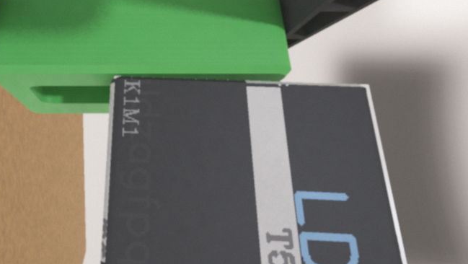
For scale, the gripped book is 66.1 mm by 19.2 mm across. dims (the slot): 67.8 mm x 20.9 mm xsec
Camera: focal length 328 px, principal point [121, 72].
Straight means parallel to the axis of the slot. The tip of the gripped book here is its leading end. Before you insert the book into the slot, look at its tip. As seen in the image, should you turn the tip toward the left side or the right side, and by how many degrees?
The left side, 3 degrees
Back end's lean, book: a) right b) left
b
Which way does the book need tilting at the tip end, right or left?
Left
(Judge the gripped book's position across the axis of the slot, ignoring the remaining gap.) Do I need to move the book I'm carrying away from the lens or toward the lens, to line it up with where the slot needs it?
I need to move it away from the lens.
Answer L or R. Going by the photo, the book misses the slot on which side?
R
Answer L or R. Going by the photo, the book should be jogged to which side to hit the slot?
L
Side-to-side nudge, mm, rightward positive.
-25.9 mm
